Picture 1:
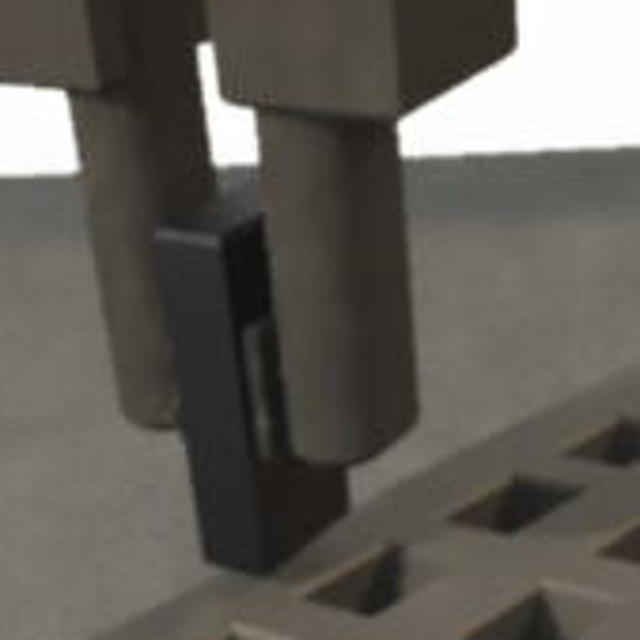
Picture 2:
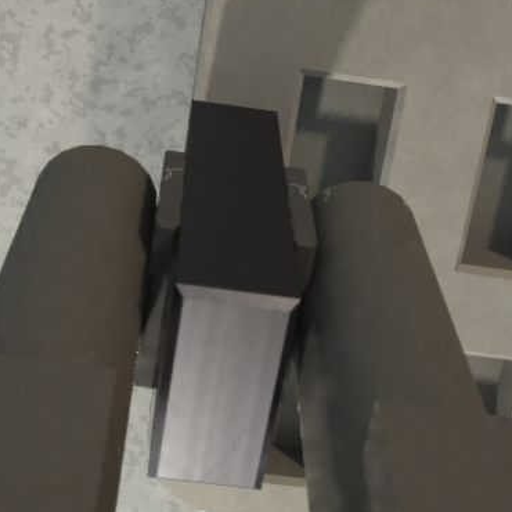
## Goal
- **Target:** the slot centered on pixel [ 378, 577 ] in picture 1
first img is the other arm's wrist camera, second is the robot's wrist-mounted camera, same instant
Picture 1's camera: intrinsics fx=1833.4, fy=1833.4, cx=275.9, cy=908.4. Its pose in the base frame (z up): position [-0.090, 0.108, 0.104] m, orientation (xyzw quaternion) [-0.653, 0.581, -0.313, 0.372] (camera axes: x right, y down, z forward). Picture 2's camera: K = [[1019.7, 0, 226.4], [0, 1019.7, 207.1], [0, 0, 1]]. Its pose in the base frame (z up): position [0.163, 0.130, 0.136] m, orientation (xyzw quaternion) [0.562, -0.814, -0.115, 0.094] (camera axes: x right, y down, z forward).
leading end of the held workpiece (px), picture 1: [279, 540]
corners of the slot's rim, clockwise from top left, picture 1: [293, 594], [386, 543], [460, 561], [370, 614]
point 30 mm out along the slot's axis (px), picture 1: [380, 336]
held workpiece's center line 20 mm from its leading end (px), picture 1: [260, 393]
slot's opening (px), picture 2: [336, 167]
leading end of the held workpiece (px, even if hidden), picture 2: [222, 179]
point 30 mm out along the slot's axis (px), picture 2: [377, 250]
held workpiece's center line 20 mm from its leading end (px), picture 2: [221, 261]
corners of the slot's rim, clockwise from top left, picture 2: [304, 76], [399, 89], [367, 253], [276, 241]
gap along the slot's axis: 2.8 mm
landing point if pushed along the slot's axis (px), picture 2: [222, 172]
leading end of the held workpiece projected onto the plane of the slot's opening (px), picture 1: [279, 562]

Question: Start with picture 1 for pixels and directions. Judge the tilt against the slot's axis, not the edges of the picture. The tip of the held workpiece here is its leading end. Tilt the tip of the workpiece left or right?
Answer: Left

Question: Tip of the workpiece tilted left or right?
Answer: Right

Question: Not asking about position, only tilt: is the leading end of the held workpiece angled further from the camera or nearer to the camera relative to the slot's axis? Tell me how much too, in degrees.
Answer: 7.4° further

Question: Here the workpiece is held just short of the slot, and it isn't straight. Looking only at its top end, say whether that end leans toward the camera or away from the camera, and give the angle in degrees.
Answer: Toward the camera, 7.4°

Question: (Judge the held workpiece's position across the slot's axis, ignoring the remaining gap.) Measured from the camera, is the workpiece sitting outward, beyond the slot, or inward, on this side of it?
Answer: Outward

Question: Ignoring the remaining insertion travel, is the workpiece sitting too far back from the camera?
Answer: Yes.

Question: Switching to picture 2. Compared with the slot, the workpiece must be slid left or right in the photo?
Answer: Right
